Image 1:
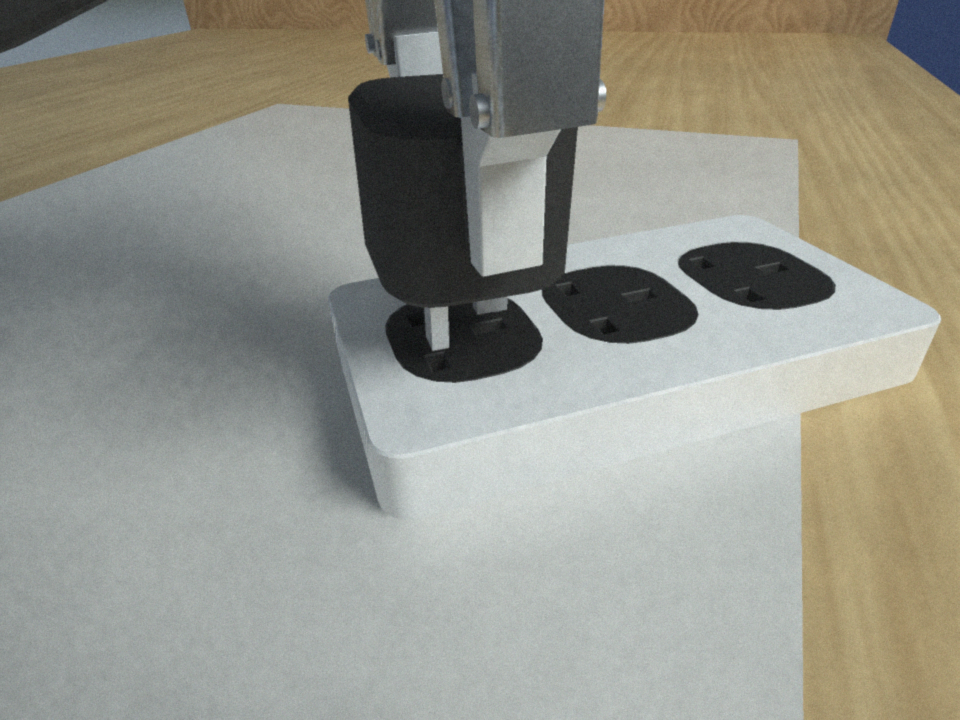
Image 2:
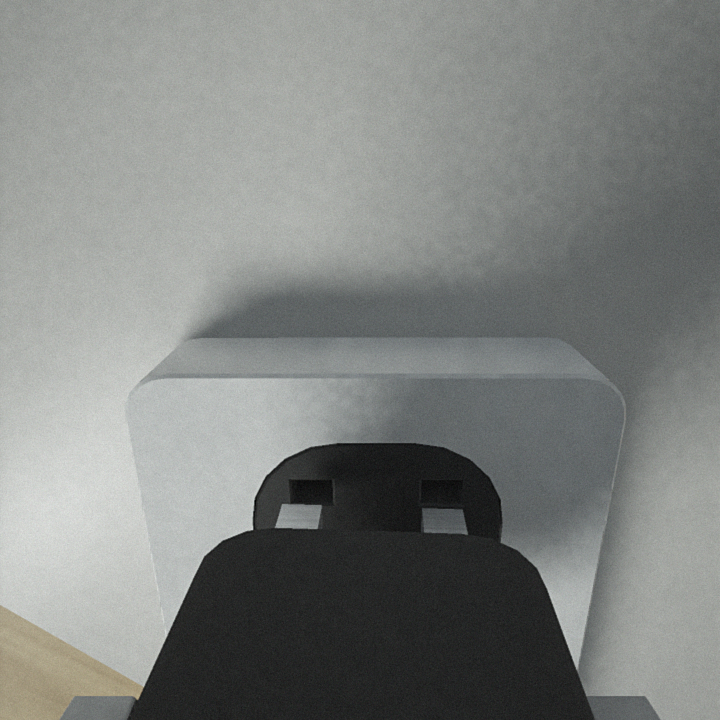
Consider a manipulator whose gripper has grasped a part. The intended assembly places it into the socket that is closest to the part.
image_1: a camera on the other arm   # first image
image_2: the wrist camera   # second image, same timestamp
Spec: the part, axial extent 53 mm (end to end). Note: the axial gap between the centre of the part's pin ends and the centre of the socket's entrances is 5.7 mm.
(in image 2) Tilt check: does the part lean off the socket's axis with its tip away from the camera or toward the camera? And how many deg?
1 deg toward

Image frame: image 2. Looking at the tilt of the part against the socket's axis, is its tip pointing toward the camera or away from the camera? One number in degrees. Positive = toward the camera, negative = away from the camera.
+1

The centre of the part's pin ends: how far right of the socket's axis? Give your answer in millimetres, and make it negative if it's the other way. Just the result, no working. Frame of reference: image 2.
-1

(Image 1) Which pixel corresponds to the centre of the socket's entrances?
(462, 331)

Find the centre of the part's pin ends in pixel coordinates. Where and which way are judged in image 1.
(462, 314)

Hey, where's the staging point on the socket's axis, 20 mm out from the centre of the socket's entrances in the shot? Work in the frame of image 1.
(458, 262)

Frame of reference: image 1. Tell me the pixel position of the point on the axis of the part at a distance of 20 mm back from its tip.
(460, 242)

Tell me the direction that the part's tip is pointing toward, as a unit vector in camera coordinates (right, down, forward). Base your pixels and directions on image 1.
[0.00, 0.81, 0.58]

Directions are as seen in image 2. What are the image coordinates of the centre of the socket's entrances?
(376, 538)

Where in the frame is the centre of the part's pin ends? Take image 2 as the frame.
(371, 561)

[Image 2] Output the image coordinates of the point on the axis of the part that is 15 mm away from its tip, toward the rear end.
(368, 640)

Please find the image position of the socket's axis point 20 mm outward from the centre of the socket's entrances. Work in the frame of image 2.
(377, 634)

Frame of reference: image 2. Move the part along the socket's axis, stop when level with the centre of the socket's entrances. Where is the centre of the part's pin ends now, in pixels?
(371, 538)

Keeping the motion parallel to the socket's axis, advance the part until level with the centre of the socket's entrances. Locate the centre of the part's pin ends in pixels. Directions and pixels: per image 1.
(463, 333)
